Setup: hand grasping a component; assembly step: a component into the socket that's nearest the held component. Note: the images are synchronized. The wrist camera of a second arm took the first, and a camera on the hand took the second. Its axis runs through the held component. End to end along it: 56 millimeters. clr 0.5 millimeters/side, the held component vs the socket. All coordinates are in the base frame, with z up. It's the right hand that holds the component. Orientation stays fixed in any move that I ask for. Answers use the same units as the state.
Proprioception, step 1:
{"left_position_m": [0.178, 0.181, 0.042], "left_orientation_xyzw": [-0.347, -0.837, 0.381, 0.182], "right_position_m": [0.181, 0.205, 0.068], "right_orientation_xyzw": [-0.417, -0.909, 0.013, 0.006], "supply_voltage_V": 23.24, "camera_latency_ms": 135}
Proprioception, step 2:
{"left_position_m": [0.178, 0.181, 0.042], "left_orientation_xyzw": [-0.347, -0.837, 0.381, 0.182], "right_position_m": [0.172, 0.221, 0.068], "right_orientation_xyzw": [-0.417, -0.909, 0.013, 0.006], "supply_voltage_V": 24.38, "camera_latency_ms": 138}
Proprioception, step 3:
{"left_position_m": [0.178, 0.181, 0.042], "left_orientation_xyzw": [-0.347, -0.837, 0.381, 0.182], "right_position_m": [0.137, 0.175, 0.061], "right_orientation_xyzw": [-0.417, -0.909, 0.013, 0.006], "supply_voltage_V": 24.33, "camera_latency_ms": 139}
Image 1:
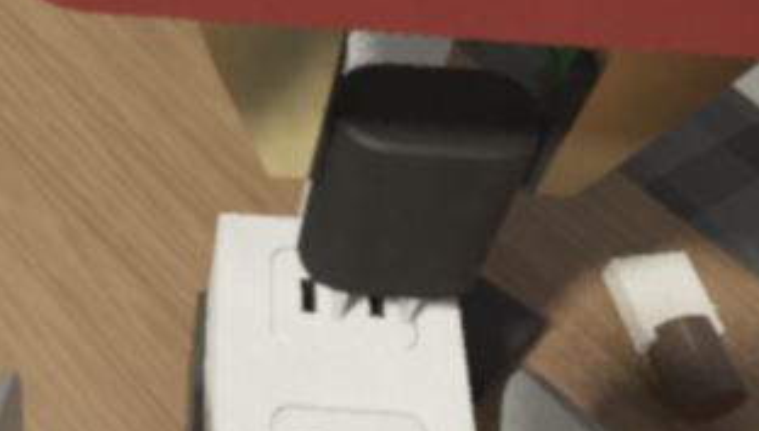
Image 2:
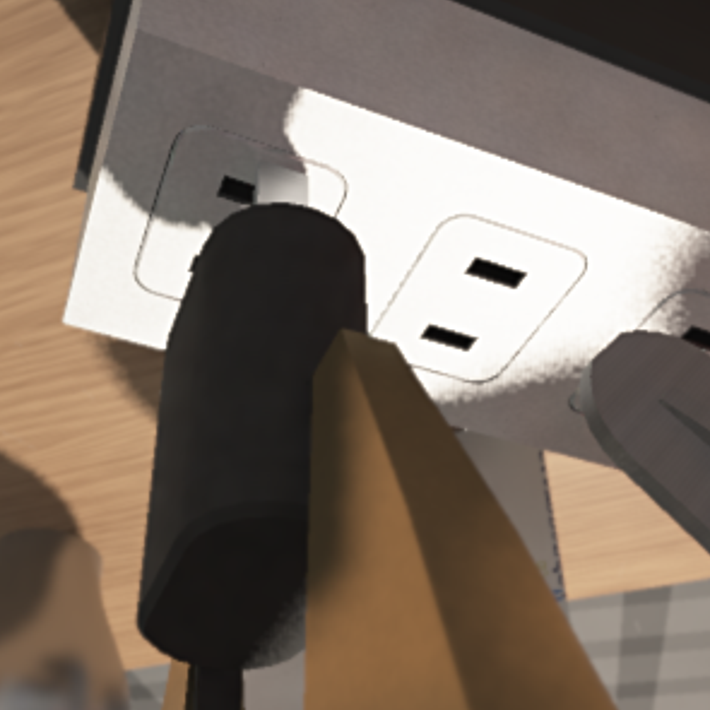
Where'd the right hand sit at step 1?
[0.181, 0.205, 0.068]

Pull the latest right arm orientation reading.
[-0.417, -0.909, 0.013, 0.006]
